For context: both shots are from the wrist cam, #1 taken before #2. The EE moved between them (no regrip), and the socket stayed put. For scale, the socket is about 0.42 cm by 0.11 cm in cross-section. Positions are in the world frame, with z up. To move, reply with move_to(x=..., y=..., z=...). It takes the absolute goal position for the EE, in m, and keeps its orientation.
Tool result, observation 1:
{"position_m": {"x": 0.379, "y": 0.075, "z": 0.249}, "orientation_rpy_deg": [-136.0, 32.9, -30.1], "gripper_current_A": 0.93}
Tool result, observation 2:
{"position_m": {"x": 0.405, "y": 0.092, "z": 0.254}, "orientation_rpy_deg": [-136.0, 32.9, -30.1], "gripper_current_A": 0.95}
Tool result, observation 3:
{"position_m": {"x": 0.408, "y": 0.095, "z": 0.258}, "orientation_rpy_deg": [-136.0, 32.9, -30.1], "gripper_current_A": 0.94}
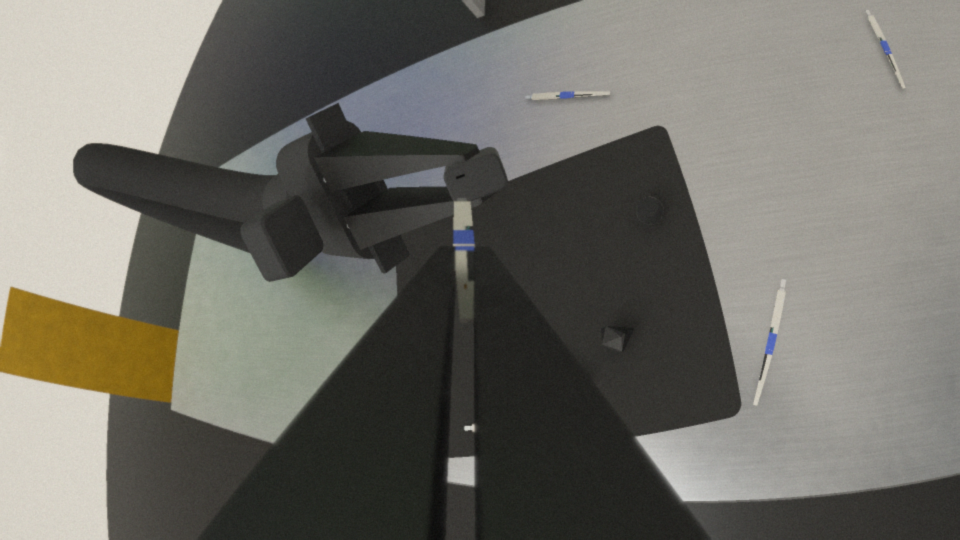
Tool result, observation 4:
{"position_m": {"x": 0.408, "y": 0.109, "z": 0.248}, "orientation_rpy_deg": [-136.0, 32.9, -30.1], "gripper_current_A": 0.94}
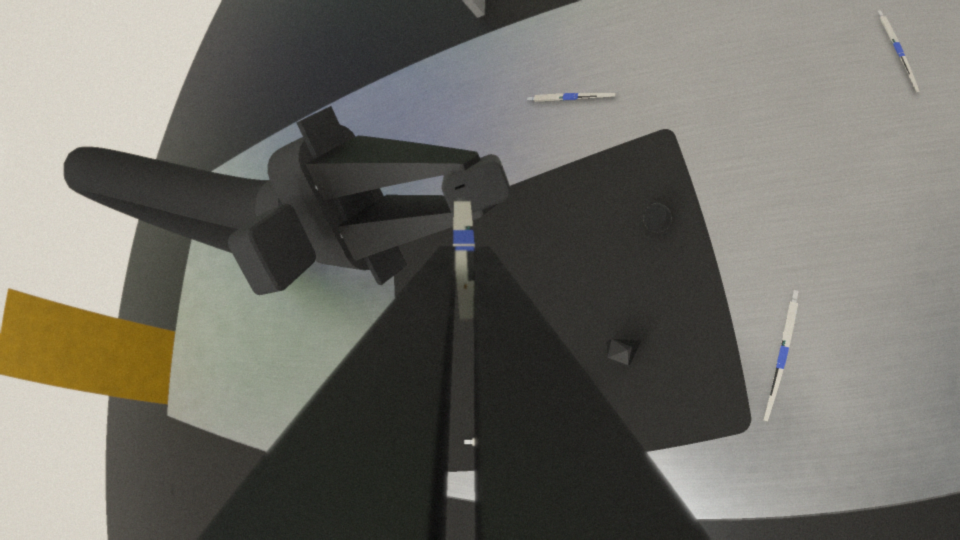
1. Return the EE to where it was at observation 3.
move_to(x=0.408, y=0.095, z=0.258)

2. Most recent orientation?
[-136.0, 32.9, -30.1]
